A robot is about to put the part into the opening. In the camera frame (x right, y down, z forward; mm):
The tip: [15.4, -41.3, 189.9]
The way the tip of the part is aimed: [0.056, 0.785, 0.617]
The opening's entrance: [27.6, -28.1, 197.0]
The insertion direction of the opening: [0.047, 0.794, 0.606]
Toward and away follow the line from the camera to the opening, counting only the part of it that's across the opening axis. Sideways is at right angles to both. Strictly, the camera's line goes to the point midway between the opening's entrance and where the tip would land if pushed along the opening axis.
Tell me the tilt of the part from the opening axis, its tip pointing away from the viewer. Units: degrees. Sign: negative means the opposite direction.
+1

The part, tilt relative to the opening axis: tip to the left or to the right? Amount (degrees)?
0°

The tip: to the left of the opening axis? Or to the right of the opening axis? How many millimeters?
left, 12 mm

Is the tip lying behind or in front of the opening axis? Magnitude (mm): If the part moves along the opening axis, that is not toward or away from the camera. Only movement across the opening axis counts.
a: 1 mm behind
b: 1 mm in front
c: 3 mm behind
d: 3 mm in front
a
